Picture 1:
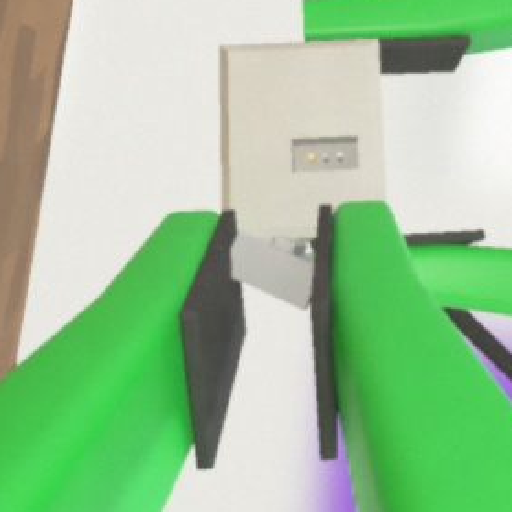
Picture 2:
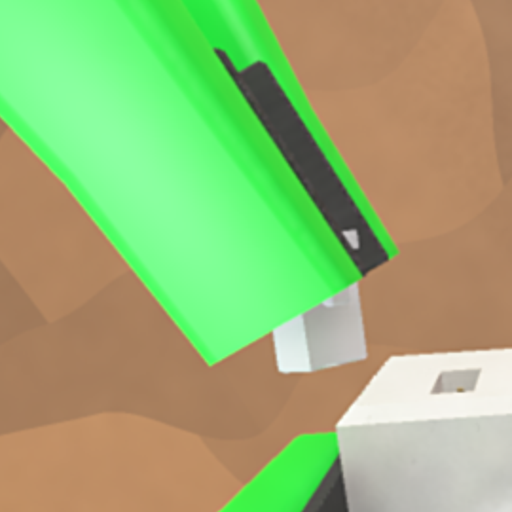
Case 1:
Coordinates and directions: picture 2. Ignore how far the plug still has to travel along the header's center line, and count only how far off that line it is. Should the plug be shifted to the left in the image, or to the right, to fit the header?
It should be shifted to the right.
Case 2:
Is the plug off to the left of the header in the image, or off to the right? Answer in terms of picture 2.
It's off to the left.
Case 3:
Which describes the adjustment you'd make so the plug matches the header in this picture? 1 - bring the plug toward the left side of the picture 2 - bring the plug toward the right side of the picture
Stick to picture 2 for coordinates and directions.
2
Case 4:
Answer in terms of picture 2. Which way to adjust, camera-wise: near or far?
Near.
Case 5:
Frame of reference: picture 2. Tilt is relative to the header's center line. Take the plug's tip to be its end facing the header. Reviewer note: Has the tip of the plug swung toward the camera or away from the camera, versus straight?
The tip has swung 7° toward the camera.
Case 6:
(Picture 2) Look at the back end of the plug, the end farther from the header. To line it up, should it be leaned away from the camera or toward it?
Toward it
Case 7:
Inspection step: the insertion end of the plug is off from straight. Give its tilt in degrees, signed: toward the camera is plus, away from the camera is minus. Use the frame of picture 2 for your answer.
7°
